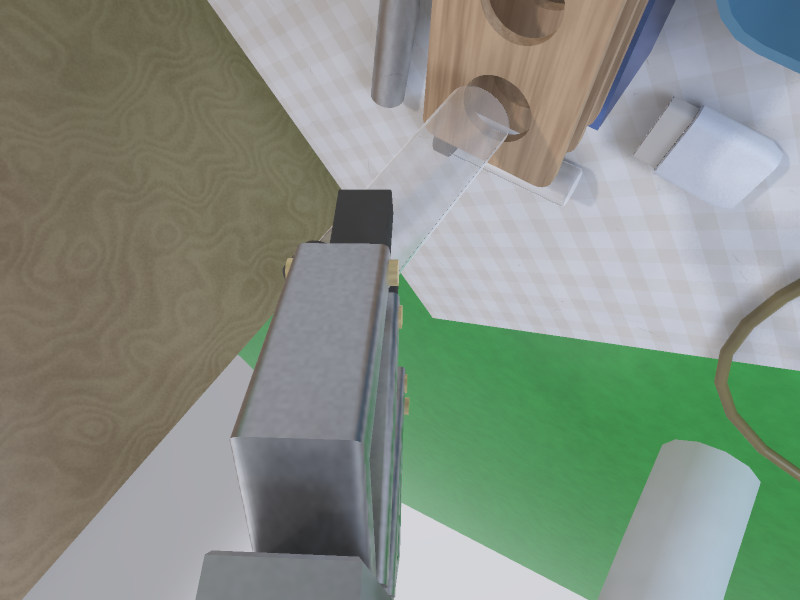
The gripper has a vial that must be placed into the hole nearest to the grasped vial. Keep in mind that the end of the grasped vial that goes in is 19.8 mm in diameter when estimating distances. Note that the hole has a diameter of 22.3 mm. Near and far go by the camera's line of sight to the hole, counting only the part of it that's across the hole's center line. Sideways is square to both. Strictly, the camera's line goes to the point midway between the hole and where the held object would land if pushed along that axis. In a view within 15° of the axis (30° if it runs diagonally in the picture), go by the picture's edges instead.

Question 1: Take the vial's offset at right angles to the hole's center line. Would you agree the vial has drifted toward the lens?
Yes

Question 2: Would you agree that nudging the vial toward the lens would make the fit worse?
Yes

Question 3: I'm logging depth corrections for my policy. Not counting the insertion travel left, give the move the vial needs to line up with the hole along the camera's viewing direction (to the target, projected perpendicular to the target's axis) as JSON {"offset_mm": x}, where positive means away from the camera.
{"offset_mm": 2}

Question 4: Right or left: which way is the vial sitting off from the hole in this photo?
left

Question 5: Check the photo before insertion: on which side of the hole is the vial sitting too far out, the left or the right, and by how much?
The left, 3 mm
